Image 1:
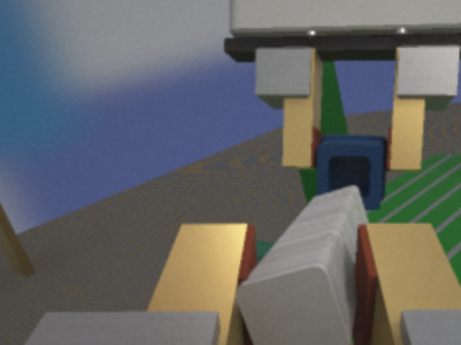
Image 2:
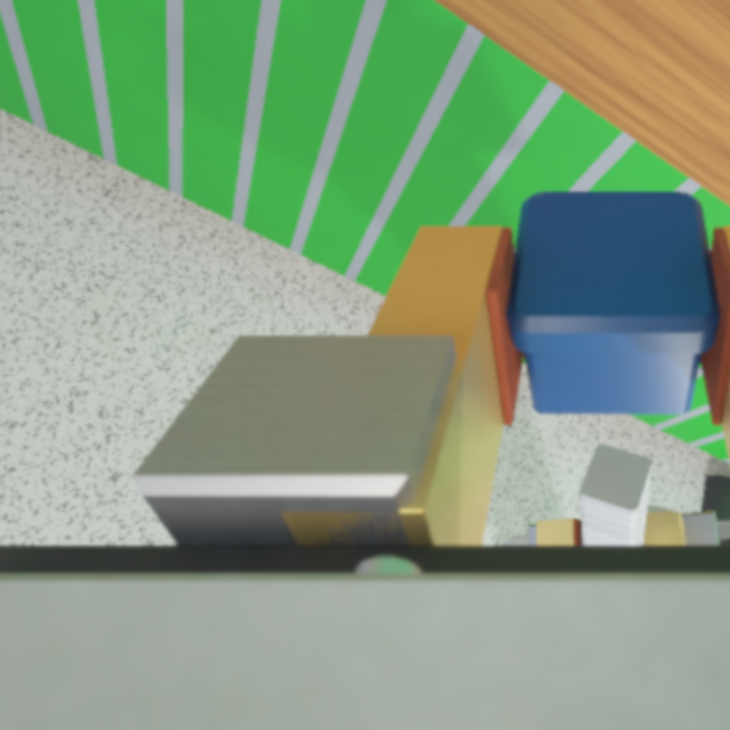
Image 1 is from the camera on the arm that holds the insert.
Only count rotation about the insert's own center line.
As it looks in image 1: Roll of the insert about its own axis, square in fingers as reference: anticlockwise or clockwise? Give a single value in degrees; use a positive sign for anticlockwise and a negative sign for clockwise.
18

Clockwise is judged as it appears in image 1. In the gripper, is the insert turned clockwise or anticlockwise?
anticlockwise

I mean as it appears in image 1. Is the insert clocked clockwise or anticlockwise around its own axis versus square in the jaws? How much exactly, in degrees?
anticlockwise, 18 degrees
